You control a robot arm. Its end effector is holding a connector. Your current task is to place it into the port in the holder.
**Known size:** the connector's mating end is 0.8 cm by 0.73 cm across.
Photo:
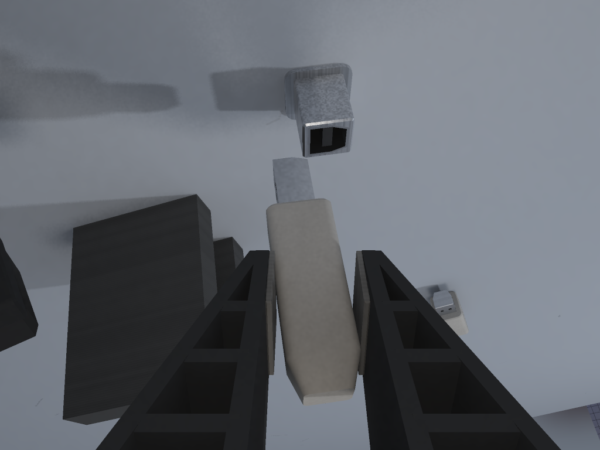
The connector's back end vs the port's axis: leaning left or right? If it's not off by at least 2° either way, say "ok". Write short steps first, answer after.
Leading end at [290, 168]
30 mm back along its center line: [311, 298]
If it were straight, that would be at [312, 299]
The difference has a component of 0.3 px left
At about 5.37 px/mm, that's 0.3 / 5.37 = 0.1 mm
Its back end leans asin(0.1 / 30) = 0° that way
Answer: ok
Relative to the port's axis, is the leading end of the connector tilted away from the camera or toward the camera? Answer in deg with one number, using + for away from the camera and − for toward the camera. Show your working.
If it were straight, the connector would be seen about 55° from end-on
It's seen about 54° from end-on
Its back end leans 55 - 54 = 1° toward the camera, so its leading end points away from the camera
Answer: 1
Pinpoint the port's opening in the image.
[328, 139]
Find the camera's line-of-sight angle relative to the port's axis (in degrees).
53°
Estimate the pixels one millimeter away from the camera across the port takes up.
2.8
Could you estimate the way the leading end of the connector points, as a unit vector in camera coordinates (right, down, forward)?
[-0.14, -0.85, 0.50]
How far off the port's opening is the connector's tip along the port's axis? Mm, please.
5.4 mm
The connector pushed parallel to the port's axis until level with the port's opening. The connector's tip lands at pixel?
[286, 148]
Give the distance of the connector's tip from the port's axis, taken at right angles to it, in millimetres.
9.1 mm
